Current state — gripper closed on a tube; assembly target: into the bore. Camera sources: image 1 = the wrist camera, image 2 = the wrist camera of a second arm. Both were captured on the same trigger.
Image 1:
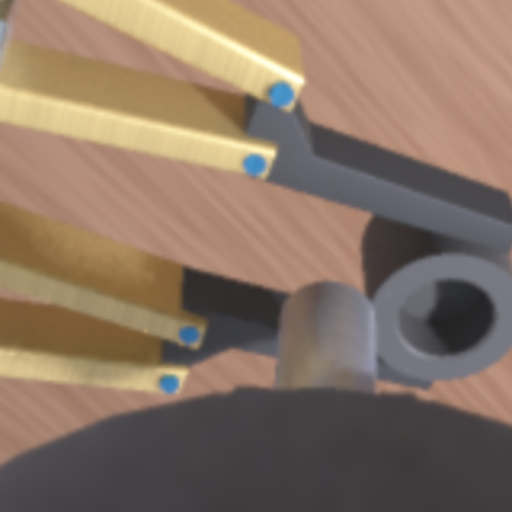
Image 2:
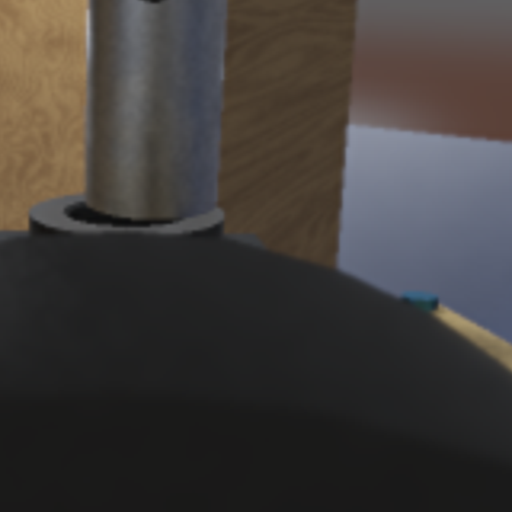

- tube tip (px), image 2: (150, 201)
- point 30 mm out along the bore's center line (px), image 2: (129, 35)
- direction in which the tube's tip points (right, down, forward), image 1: [0.05, -0.63, 0.78]
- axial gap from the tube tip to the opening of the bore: 7.7 mm
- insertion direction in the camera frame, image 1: [0.00, -0.63, 0.77]
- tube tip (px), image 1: (327, 320)
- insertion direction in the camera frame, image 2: [-0.01, 0.97, 0.23]

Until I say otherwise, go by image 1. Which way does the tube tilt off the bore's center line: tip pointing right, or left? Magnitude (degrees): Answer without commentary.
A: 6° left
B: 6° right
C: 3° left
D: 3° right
D

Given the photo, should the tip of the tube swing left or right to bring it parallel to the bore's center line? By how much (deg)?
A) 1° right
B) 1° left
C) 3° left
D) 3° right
C
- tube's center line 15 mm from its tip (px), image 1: (326, 365)
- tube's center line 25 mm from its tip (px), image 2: (156, 29)

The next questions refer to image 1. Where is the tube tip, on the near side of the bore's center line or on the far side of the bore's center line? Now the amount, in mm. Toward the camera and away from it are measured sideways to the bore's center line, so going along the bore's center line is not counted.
near side, 9.7 mm

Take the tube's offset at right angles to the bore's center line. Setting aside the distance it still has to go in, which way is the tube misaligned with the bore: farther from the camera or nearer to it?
Nearer
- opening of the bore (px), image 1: (445, 320)
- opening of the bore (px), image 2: (126, 211)
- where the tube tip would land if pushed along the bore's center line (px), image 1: (326, 298)
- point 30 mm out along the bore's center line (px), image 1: (463, 412)
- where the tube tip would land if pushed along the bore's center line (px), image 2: (149, 251)

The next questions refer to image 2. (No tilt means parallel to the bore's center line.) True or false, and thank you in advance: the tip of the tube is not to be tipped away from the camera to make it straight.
True
